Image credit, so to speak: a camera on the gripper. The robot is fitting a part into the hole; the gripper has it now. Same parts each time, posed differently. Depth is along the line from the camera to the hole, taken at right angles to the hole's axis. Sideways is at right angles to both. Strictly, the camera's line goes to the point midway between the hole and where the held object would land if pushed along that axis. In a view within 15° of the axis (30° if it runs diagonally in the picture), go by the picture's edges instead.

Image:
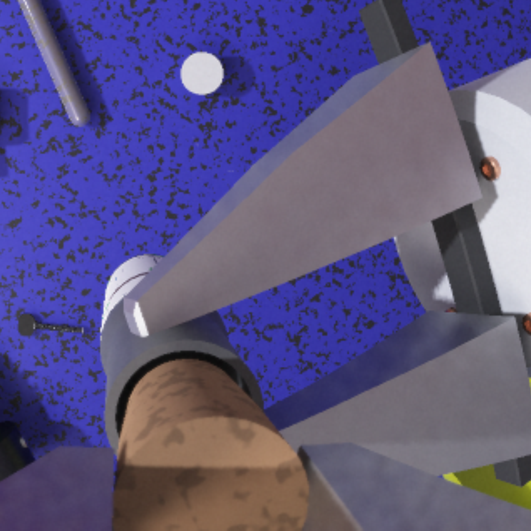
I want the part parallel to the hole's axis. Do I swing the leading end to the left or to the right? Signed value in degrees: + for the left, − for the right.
0.3
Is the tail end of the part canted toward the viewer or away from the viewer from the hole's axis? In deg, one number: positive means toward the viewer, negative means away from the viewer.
-0.2
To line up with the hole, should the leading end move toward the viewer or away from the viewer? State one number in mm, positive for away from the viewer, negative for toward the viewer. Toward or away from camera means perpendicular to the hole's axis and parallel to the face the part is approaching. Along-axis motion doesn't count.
0.5
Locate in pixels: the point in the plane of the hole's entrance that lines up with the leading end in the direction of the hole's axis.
(185, 414)

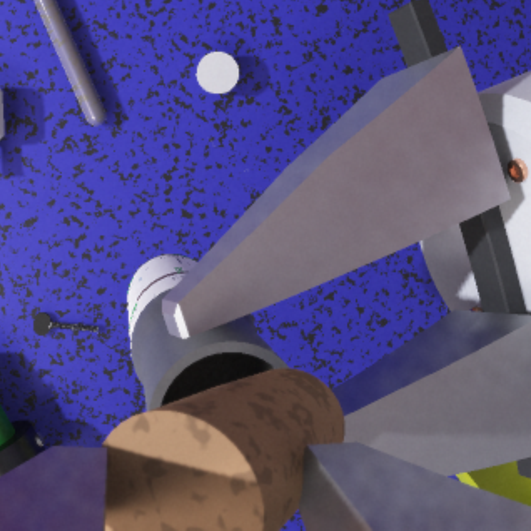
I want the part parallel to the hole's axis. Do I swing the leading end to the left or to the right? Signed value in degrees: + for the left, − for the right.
28.3
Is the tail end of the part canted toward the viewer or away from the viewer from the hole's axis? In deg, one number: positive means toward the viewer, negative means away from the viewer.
20.6
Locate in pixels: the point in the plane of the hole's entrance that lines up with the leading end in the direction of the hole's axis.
(279, 413)

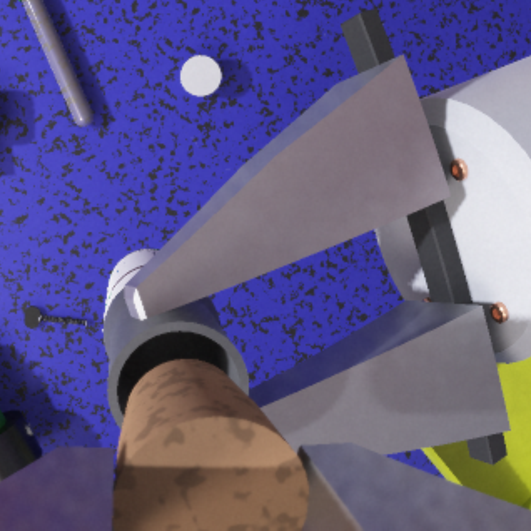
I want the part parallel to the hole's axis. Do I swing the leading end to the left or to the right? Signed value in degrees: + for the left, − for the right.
-0.2
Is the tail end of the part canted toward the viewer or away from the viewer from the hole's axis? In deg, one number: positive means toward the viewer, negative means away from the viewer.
-0.1
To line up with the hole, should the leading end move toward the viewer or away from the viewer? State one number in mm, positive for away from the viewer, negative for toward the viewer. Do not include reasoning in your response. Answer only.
0.4
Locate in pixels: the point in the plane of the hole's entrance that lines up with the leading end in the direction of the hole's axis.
(177, 388)

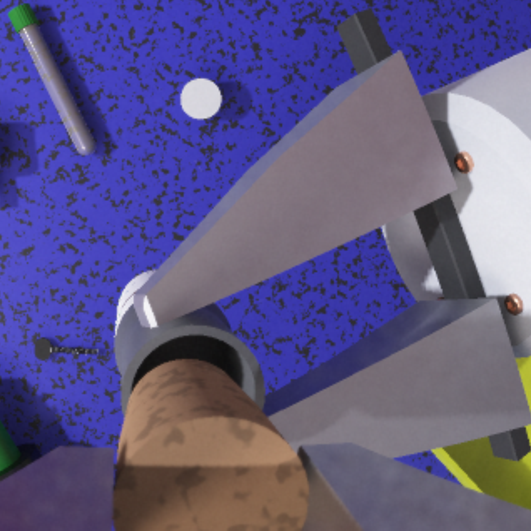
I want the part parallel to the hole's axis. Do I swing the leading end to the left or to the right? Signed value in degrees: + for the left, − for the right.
-0.5
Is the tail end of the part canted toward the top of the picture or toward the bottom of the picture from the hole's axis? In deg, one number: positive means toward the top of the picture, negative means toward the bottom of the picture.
-3.1
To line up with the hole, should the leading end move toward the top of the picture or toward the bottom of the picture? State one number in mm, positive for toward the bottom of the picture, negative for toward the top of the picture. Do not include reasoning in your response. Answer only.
-0.1
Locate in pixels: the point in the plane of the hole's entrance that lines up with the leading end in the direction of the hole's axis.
(179, 396)

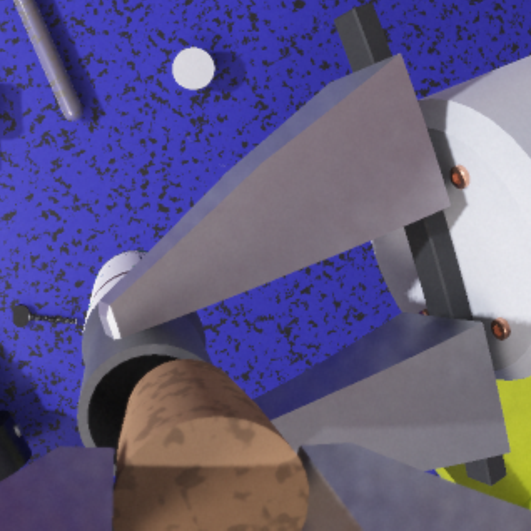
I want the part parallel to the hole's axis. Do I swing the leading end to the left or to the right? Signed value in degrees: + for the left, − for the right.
-0.2
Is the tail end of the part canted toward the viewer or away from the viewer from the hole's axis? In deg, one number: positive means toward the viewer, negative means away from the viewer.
0.9
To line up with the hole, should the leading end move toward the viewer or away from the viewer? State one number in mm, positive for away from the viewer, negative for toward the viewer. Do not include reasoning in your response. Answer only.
1.5
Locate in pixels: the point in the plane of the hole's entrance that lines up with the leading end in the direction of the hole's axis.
(182, 402)

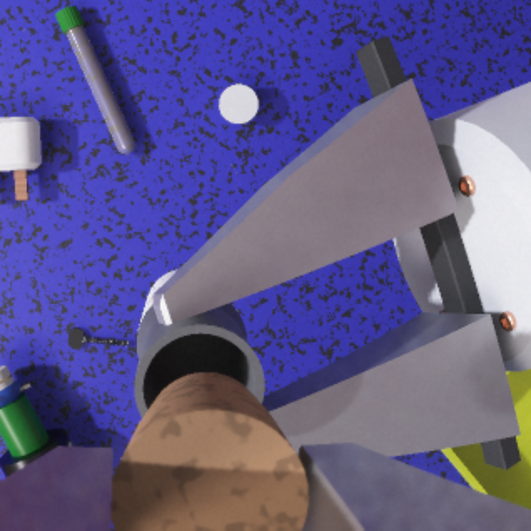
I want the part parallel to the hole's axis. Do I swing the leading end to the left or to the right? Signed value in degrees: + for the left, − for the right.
1.8
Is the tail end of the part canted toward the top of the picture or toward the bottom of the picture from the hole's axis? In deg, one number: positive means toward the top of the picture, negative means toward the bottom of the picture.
2.2
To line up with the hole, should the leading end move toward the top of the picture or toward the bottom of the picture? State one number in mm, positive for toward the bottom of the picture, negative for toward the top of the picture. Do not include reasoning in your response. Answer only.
-0.3
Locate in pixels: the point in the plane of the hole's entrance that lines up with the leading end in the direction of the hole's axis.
(199, 389)

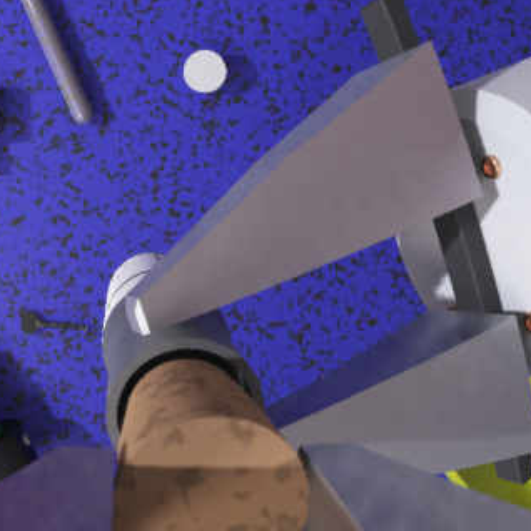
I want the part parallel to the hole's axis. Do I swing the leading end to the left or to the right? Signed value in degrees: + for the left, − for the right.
-0.1
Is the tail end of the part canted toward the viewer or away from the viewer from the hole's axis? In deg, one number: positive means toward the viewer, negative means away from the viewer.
-0.1
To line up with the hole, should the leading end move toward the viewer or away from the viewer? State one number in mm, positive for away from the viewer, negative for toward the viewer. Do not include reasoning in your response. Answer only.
0.3
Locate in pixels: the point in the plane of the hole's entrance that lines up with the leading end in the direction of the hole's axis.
(184, 413)

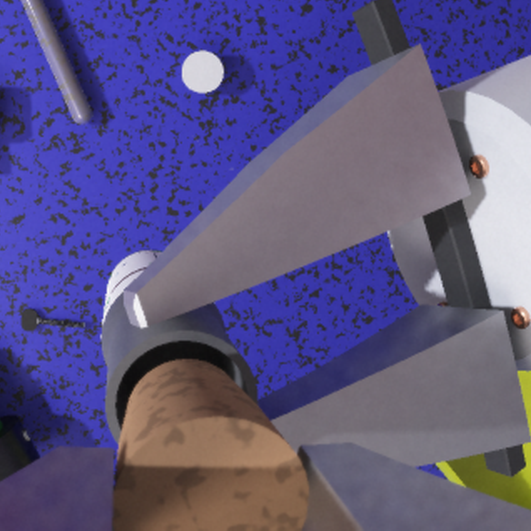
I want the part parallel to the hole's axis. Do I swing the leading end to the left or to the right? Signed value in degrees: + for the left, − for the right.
0.0
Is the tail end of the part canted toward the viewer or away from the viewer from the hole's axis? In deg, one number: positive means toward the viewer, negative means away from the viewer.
0.0
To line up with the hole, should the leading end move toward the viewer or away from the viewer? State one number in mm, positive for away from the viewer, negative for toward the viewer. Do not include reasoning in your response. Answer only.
0.0
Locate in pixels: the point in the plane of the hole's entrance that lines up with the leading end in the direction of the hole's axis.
(182, 404)
